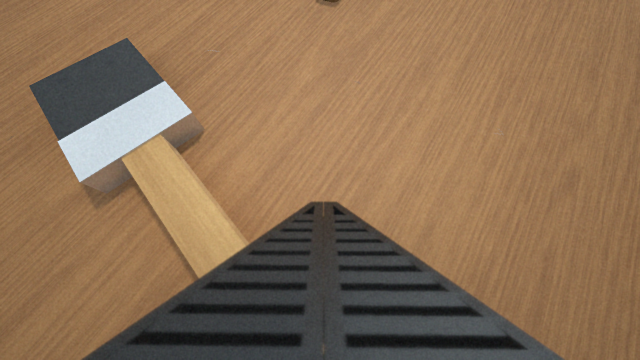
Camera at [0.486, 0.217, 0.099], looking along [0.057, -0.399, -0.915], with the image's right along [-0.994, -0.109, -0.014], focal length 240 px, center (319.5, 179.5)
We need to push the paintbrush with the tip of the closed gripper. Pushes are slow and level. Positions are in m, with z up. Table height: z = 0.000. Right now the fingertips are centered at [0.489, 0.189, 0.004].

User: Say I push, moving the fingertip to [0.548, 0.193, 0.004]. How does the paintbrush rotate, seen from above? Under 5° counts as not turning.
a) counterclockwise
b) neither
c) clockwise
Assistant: c
